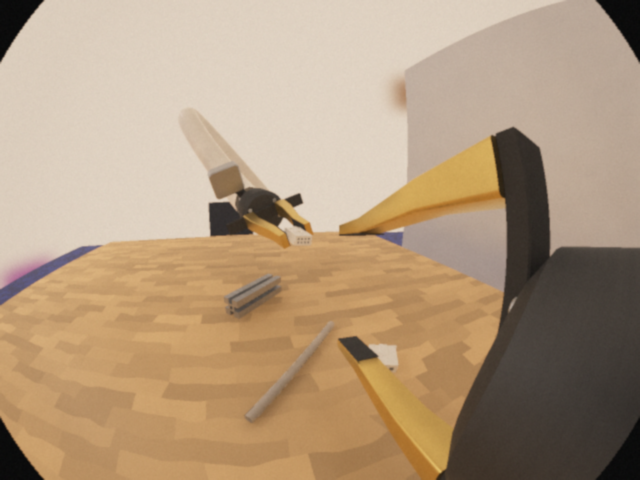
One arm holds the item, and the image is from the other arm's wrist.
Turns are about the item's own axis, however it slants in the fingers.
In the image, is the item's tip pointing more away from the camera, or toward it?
Toward
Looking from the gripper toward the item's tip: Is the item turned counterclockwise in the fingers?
Yes
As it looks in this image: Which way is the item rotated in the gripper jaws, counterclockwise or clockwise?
Clockwise
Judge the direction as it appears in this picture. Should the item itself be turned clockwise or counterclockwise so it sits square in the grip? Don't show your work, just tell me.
Counterclockwise
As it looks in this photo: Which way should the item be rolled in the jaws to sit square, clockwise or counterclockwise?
Counterclockwise
